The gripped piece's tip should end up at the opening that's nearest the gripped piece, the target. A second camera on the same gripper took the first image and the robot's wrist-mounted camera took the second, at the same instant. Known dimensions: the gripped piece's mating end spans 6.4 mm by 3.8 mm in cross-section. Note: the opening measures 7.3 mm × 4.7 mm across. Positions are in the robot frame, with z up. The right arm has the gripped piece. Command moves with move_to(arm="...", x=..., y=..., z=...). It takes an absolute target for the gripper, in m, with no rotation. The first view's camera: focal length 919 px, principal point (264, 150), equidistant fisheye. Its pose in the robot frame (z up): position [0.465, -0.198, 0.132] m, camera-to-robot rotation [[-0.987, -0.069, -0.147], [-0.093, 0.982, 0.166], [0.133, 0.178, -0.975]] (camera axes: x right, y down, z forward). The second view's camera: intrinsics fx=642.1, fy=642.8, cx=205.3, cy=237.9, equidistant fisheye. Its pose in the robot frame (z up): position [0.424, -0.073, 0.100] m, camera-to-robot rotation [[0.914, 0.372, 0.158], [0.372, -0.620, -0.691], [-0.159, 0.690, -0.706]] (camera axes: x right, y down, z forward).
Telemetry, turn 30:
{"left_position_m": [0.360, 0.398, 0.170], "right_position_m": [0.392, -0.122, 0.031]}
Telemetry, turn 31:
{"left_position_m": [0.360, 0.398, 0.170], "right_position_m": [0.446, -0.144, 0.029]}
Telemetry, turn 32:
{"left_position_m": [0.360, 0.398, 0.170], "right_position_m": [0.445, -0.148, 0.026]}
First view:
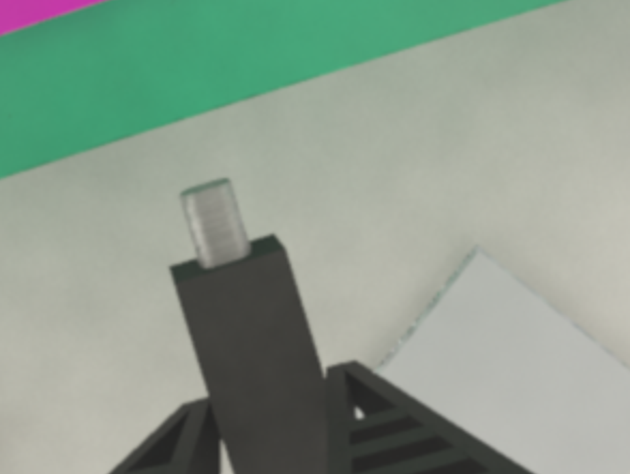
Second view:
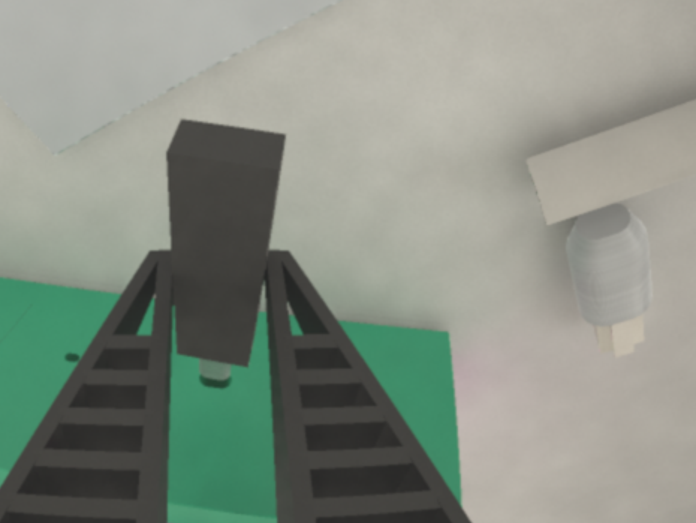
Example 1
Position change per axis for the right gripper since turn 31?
[-0.001, -0.004, -0.003]

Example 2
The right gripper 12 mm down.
move_to(arm="right", x=0.445, y=-0.148, z=0.014)
